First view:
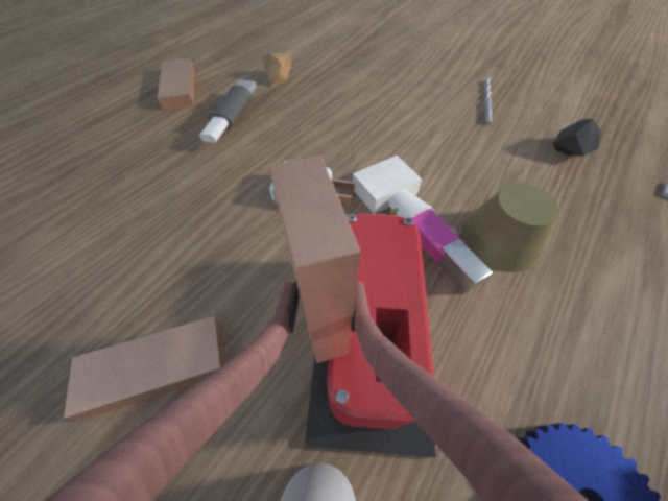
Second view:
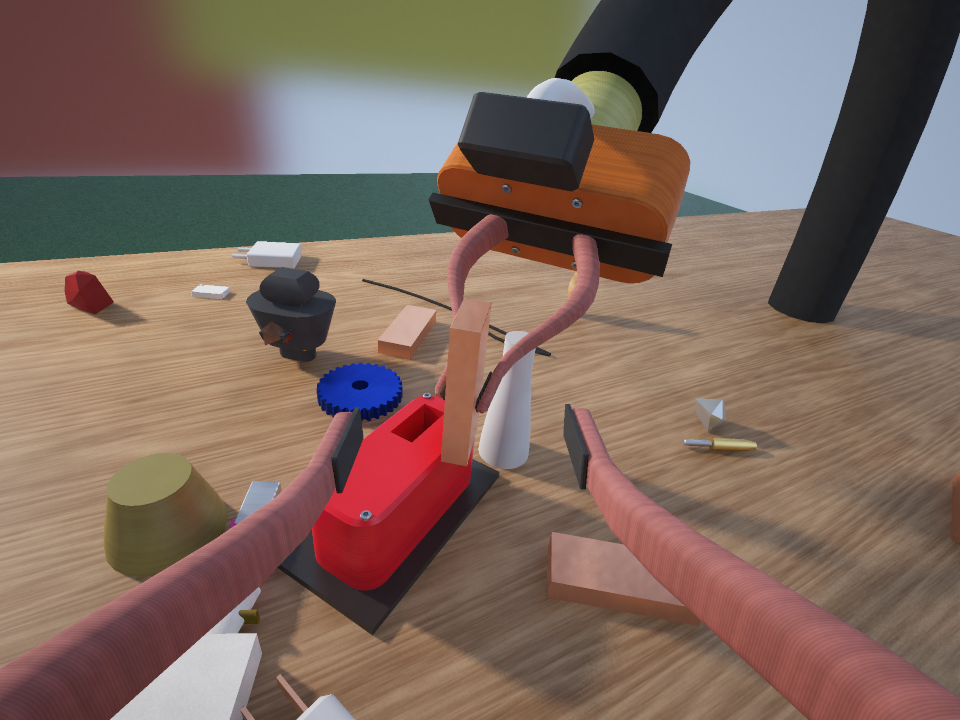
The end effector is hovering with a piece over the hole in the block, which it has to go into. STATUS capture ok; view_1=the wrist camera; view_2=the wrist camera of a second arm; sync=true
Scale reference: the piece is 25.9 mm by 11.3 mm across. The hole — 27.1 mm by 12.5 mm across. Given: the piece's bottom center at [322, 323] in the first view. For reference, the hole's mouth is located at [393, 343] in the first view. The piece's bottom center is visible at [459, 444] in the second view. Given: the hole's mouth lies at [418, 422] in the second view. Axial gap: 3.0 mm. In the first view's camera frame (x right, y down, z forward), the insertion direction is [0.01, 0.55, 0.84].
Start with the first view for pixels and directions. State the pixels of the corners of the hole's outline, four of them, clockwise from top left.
[375, 307], [408, 309], [413, 384], [375, 381]
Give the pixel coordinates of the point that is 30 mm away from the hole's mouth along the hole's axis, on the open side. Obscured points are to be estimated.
[409, 311]
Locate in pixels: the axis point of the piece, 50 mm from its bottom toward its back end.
[314, 247]
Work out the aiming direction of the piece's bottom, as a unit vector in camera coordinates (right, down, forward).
[0.01, 0.55, 0.84]
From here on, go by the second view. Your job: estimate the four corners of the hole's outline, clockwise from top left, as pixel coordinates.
[390, 431], [424, 403], [445, 412], [411, 442]
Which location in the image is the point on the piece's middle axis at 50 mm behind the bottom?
[468, 348]
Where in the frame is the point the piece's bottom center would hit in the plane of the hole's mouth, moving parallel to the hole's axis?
[459, 449]
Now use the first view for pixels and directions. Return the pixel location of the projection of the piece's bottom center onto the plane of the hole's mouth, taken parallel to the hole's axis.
[322, 326]
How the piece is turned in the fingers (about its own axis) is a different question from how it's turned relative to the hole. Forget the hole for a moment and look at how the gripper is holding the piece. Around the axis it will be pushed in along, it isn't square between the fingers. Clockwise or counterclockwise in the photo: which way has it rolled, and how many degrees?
counterclockwise, 16 degrees
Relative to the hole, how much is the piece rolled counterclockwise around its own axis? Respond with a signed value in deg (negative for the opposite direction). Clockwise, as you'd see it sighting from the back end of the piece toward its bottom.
+21
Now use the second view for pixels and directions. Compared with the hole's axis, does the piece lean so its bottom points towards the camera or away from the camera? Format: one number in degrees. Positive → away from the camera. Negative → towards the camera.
0
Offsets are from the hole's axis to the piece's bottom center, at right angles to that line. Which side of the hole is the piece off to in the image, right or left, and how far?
Right, 20 mm
